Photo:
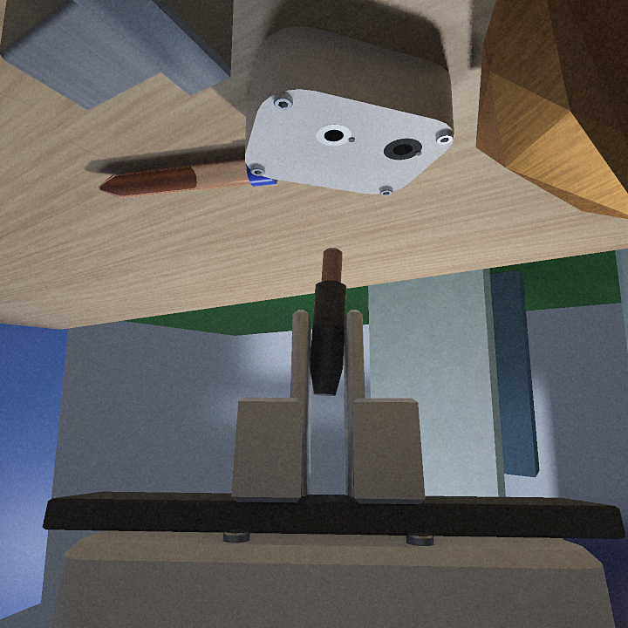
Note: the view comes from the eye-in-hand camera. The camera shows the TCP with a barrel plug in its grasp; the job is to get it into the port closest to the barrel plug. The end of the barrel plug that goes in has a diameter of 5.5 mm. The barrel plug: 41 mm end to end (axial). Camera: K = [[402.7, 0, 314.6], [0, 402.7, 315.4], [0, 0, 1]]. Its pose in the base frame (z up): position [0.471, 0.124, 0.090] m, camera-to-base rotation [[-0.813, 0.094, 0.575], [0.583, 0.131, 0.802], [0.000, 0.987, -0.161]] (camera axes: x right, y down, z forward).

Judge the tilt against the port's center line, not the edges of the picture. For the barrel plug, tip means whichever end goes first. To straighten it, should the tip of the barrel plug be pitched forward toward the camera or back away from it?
The tip should be pitched forward toward the camera.
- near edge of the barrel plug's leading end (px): [333, 247]
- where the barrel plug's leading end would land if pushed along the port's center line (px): [332, 138]
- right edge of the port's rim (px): [343, 135]
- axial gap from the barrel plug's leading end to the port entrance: 35 mm
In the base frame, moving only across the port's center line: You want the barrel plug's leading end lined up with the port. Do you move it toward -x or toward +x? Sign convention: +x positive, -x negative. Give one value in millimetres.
-1
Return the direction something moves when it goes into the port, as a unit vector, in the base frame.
[0.00, 0.00, -1.00]
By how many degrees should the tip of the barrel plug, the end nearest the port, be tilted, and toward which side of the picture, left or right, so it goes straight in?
3° to the left
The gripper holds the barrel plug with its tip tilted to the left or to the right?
The tip is tilted to the right.
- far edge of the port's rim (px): [333, 141]
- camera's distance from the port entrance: 13.1 cm
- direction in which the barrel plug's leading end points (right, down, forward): [0.06, -0.96, 0.27]
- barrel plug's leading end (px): [333, 250]
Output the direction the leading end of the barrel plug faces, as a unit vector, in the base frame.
[0.01, 0.13, -0.99]
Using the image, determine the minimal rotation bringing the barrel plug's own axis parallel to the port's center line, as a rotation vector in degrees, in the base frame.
[-7, 1, 0]
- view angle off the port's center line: 57°
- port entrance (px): [333, 135]
